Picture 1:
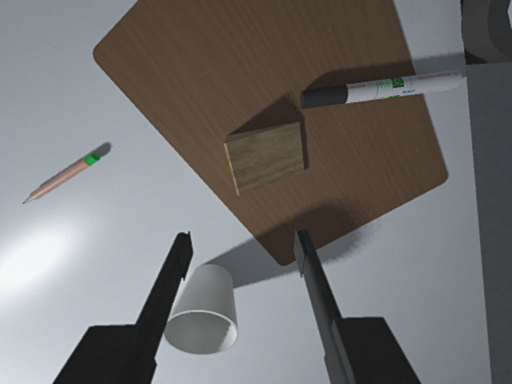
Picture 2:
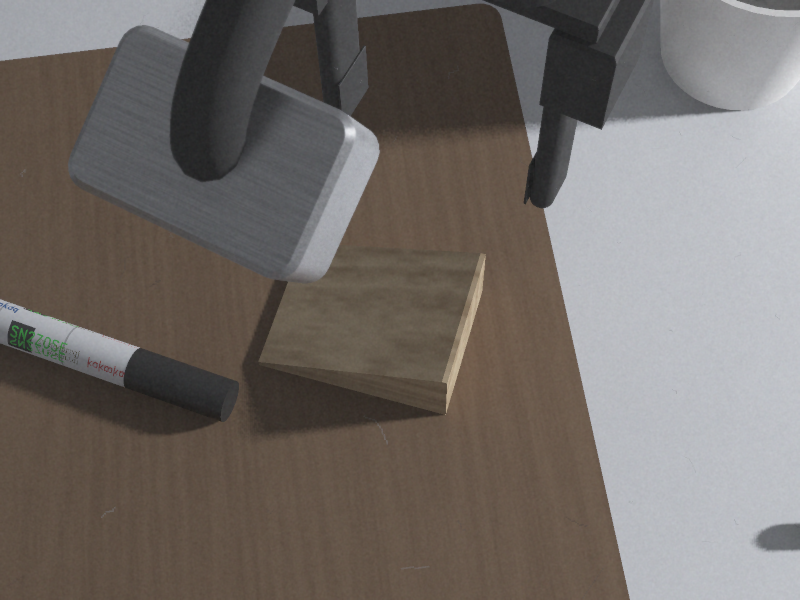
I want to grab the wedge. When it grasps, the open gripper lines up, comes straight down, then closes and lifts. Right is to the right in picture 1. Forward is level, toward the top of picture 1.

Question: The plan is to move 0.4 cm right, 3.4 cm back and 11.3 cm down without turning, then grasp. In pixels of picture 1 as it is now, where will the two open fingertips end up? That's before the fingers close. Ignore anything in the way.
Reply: (223, 198) and (277, 197)

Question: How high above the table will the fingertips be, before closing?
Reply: 1.4 cm

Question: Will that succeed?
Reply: No

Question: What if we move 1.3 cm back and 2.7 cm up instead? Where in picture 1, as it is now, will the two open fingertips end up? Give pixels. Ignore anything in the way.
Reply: (182, 299) and (302, 295)

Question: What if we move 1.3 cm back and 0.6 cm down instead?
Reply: (196, 251) and (291, 249)
